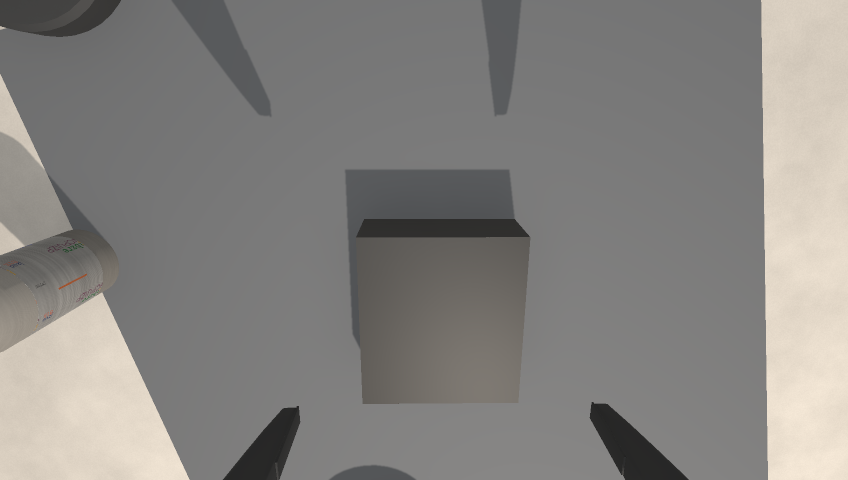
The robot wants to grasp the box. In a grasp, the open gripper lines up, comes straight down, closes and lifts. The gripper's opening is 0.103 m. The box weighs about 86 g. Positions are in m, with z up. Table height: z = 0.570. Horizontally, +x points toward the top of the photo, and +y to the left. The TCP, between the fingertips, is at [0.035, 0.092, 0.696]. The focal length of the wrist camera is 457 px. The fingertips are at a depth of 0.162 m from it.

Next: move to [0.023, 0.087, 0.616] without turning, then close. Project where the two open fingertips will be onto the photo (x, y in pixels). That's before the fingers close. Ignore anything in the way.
[347, 334] and [541, 332]

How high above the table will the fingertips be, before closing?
0.046 m

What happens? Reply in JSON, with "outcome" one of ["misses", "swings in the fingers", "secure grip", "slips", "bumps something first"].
{"outcome": "misses"}
